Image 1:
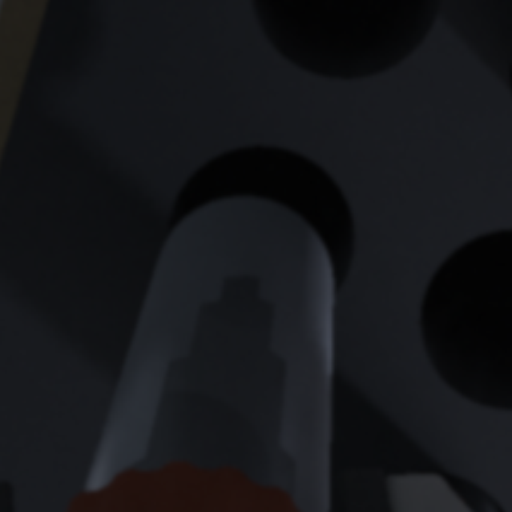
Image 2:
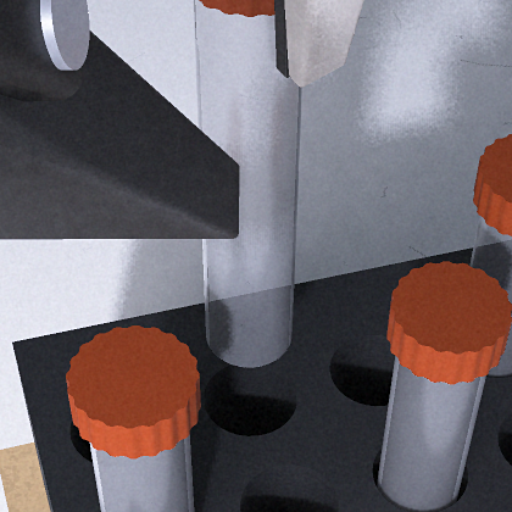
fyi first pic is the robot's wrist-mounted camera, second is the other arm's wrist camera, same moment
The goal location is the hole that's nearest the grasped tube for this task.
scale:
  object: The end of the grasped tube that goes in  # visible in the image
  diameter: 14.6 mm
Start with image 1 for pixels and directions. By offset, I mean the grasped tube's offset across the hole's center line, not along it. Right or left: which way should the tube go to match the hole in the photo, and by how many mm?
Right, 1 mm
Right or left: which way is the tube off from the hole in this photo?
It's off to the left.
